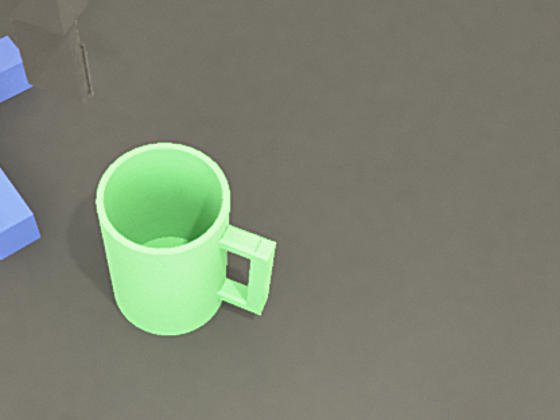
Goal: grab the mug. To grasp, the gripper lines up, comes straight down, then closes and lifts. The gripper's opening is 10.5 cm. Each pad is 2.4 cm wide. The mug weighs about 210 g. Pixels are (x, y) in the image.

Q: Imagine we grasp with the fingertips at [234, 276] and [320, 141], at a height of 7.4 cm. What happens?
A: It's held firmly, and lifts cleanly.
